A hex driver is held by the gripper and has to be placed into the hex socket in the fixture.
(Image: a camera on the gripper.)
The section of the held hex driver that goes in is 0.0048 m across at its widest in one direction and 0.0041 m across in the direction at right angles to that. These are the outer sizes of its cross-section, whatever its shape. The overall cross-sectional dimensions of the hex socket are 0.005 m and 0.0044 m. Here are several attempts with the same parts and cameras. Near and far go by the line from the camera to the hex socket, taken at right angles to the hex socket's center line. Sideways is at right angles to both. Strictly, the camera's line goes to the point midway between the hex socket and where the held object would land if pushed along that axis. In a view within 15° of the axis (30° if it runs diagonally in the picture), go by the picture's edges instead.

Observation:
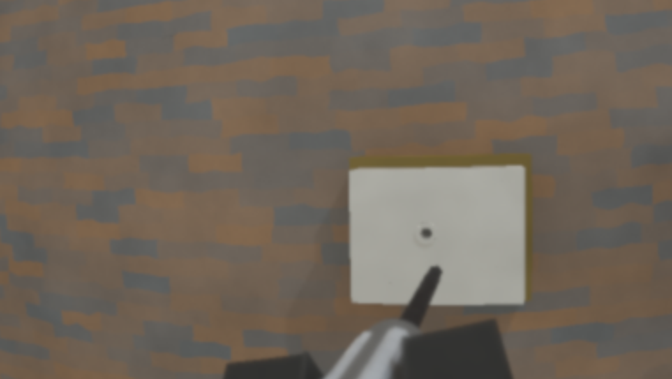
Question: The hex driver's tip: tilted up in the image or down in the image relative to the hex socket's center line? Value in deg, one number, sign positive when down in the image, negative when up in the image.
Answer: +2

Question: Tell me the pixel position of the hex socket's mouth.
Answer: (426, 233)

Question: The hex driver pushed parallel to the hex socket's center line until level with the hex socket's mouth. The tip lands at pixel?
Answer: (445, 242)

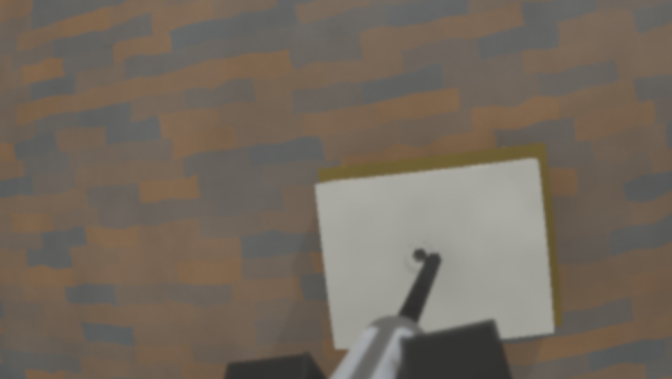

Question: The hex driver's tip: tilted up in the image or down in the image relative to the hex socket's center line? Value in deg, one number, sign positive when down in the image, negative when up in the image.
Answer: -1

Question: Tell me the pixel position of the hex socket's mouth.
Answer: (419, 255)

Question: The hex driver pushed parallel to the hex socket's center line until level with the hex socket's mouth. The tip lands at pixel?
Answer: (434, 258)

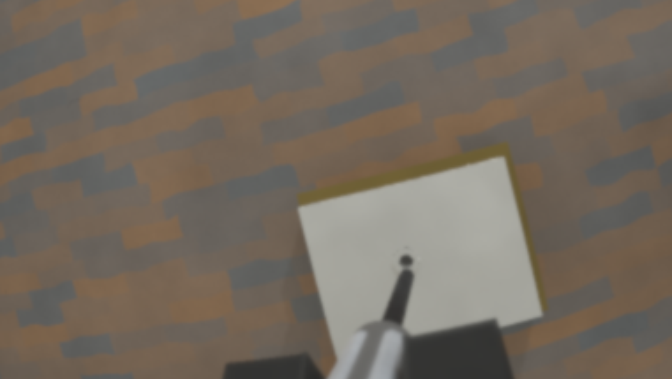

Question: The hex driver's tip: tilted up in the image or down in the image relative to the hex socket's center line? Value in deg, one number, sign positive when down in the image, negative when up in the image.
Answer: 0

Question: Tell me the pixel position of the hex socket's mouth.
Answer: (406, 261)

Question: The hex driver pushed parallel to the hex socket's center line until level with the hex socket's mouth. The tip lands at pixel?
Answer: (408, 269)

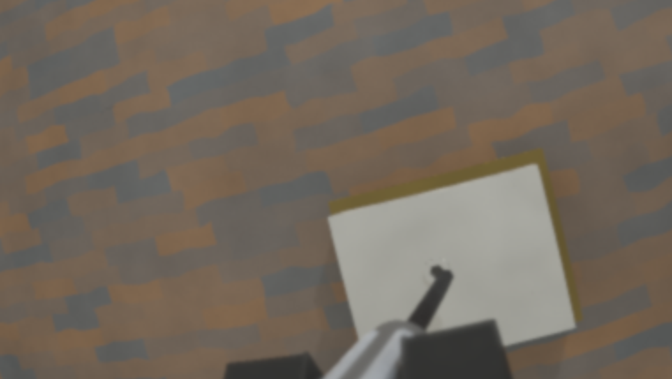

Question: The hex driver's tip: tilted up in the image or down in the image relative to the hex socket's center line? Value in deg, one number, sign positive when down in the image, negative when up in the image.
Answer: +1

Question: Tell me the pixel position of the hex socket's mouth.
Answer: (437, 271)

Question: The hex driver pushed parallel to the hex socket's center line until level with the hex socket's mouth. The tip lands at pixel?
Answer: (448, 271)

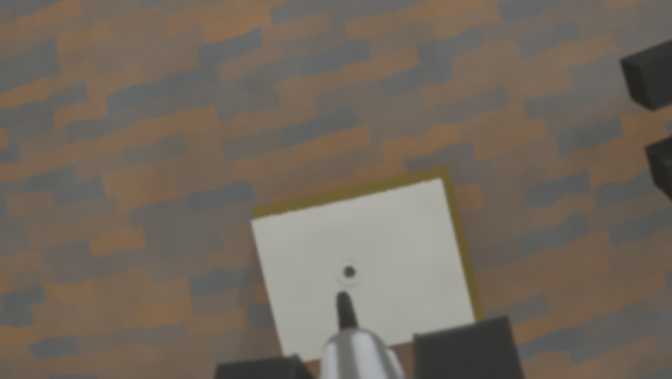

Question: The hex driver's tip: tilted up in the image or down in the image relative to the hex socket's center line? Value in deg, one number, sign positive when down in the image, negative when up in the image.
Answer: +2

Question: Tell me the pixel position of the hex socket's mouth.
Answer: (349, 272)

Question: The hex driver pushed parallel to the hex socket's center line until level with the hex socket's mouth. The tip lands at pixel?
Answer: (351, 283)

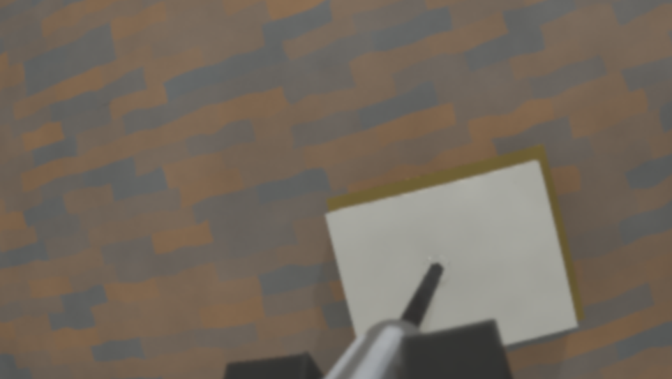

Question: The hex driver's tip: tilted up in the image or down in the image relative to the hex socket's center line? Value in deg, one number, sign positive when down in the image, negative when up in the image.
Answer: 0

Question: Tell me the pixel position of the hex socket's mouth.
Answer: (436, 269)

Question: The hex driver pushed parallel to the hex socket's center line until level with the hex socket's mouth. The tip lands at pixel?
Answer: (436, 269)

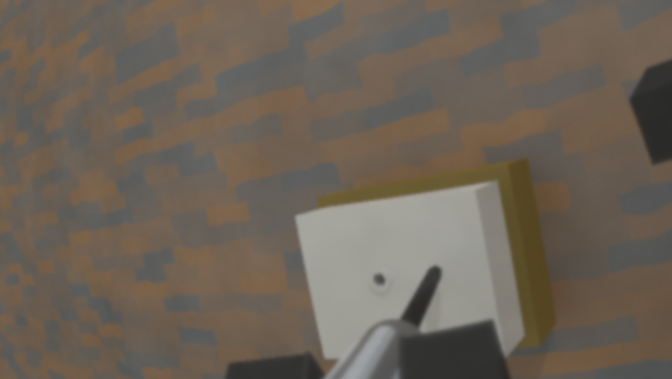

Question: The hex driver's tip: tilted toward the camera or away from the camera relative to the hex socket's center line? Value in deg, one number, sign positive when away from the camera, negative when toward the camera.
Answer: +19

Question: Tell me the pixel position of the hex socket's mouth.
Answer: (379, 279)

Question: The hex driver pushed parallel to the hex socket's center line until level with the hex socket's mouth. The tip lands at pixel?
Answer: (441, 268)

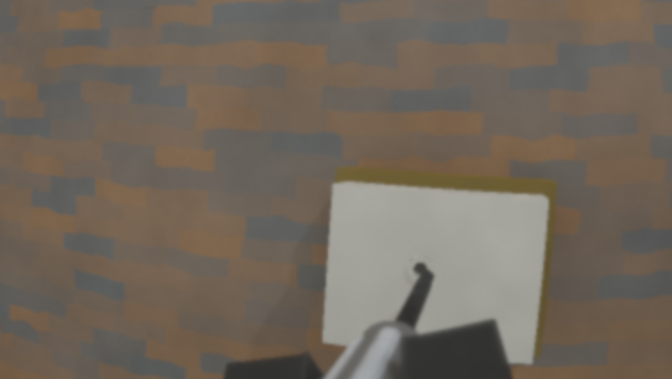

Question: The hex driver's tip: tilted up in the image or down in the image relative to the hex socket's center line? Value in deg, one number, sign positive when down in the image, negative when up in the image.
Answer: +1

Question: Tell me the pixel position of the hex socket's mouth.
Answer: (420, 269)

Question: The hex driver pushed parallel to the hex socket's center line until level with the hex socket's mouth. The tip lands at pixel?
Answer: (429, 272)
